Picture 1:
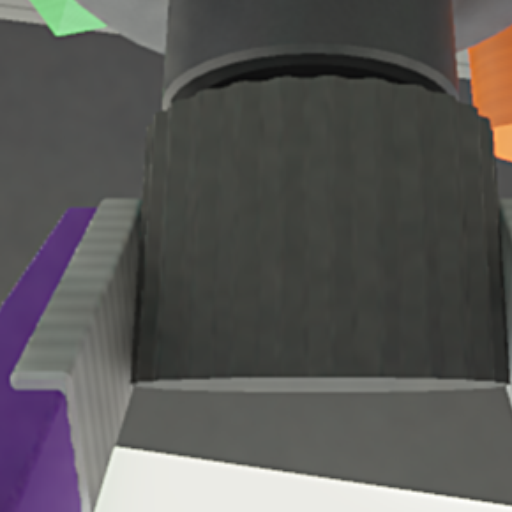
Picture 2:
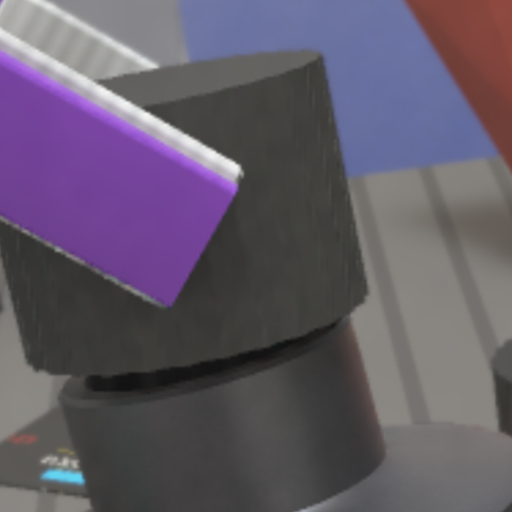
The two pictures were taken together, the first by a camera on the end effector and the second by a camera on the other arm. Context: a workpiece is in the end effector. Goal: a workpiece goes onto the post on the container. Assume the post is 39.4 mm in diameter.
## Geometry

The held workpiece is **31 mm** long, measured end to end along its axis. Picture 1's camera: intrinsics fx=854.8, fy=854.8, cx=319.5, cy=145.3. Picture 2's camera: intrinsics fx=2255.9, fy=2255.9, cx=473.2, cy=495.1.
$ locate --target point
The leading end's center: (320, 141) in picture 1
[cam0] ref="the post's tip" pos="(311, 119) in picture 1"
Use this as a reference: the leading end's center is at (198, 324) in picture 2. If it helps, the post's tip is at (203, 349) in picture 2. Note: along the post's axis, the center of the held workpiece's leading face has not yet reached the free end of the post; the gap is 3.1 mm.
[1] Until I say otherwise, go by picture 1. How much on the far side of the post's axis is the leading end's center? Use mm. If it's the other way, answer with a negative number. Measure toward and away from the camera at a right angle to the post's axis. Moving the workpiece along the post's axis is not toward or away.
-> 0.2
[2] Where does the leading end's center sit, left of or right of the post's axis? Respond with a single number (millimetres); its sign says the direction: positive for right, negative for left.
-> 1.1
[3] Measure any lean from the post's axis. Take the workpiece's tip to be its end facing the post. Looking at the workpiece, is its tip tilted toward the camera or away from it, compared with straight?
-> toward
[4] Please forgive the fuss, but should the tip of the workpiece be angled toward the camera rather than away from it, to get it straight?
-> No
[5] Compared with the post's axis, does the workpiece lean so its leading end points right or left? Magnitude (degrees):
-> right, 1°
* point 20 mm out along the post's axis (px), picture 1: (312, 266)
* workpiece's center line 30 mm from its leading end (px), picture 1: (320, 375)
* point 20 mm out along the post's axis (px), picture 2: (160, 201)
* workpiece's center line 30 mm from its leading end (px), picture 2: (148, 96)
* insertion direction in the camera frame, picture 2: [0.24, 0.93, 0.29]
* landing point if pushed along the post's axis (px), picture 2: (205, 347)
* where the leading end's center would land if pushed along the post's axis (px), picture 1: (320, 119)
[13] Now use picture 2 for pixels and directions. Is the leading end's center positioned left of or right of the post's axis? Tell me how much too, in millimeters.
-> right, 0.3 mm
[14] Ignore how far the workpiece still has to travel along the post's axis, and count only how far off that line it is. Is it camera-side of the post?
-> No.
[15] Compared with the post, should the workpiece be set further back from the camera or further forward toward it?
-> Further forward
